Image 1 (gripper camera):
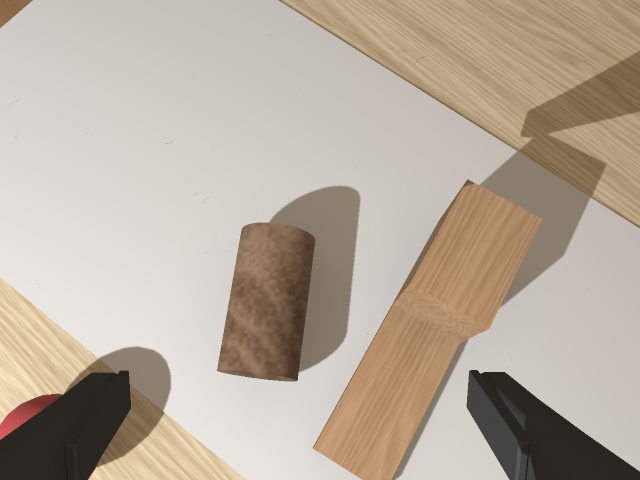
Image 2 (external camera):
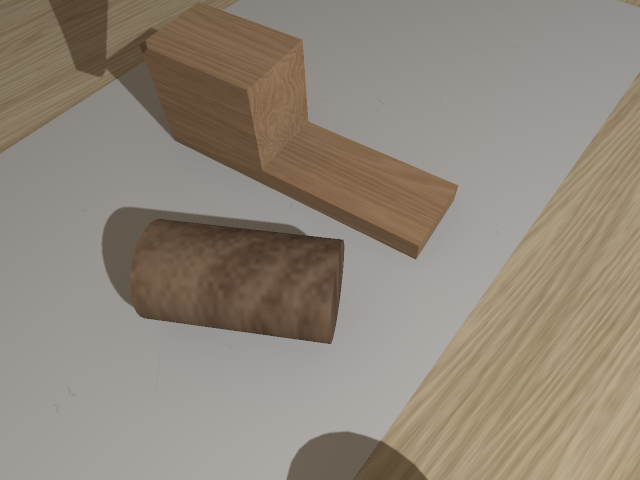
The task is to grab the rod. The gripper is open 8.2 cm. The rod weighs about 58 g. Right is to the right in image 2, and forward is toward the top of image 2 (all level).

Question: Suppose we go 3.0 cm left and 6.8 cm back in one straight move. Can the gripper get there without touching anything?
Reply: Yes.
